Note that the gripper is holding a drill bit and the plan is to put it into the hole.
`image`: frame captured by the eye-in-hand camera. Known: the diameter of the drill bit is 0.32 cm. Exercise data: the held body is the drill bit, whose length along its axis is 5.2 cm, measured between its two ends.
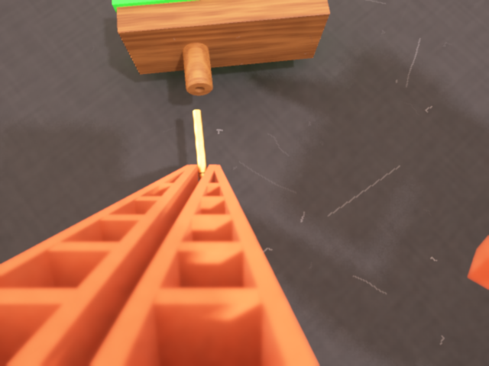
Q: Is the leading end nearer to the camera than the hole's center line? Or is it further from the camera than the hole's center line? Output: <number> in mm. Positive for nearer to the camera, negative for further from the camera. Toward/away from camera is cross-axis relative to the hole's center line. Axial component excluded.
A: -1.6
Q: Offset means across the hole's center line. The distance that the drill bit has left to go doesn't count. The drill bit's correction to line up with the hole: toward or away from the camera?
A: Toward
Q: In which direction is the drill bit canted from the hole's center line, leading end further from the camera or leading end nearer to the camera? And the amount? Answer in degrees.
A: 0.0°
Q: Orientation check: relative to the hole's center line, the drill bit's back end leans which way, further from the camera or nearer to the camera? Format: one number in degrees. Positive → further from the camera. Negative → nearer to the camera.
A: 0.0
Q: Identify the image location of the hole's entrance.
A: x=199, y=89
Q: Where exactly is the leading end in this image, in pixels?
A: x=196, y=110
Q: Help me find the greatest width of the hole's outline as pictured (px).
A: 11
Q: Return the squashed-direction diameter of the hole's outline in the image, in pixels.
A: 5
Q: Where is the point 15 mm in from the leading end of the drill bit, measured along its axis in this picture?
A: x=200, y=150
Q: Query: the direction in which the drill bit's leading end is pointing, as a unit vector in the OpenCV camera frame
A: [-0.12, -0.97, 0.22]
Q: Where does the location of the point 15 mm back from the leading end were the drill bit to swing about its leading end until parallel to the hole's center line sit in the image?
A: x=200, y=150
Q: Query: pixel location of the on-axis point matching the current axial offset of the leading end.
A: x=201, y=108
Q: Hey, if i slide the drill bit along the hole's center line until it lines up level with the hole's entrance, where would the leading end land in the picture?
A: x=195, y=92
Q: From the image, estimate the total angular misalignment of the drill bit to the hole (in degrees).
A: 0.0
